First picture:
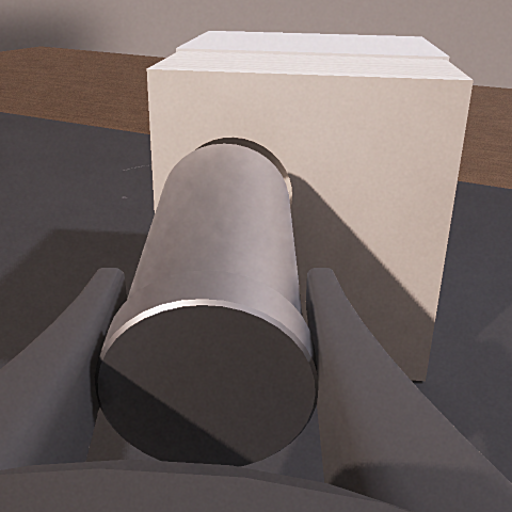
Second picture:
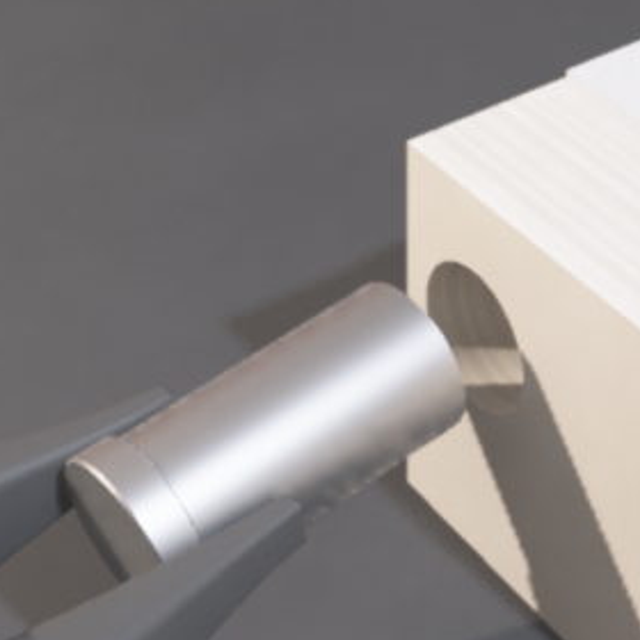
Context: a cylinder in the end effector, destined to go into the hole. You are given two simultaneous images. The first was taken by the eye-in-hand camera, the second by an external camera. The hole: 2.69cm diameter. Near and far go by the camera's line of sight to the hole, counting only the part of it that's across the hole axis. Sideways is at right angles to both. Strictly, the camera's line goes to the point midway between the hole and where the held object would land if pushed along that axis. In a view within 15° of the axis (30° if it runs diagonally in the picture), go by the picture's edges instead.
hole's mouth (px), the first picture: [233, 195]
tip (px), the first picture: [225, 204]
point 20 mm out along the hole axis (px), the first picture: [219, 228]
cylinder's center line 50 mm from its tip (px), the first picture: [210, 359]
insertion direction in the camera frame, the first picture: [0.10, -0.41, 0.91]
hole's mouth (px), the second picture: [473, 338]
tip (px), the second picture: [409, 356]
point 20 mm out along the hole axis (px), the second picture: [369, 385]
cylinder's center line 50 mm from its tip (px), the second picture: [155, 518]
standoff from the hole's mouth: 12 mm
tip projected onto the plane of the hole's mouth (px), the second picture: [473, 327]
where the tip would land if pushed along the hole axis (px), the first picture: [233, 185]

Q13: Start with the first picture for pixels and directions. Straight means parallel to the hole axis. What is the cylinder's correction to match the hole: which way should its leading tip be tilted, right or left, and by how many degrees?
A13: Right, 7 degrees

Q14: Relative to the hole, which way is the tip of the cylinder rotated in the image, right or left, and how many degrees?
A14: Left, 7 degrees

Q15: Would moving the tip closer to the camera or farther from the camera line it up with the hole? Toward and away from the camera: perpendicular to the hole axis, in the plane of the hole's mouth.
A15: farther

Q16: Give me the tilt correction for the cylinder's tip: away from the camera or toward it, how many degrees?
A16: Away from the camera, 2°

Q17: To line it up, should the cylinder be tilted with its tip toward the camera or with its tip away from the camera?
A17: Tilt it 2° with its tip away from the camera.

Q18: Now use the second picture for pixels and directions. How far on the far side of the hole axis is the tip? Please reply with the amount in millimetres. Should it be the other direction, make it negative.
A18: -2

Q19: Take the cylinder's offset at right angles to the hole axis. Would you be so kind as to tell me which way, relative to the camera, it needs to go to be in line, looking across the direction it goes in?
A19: Away from the camera
